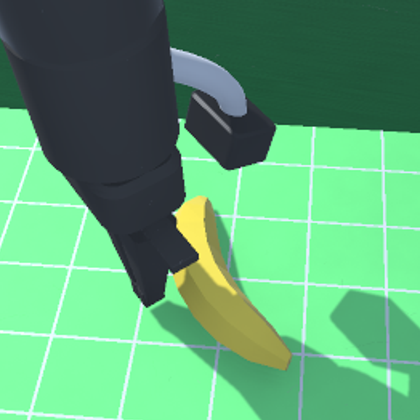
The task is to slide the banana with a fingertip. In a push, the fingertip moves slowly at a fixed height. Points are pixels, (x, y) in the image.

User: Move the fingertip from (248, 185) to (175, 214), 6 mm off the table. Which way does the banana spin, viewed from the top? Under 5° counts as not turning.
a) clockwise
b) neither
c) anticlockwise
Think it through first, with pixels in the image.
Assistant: In the image, it goes mostly left.
The center of mass is at (212, 279). Projected to the push's height, it's at (213, 285).
The push's line passes above the center of mass.
Pushing left, above the center of mass, turns it counterclockwise.
Answer: c
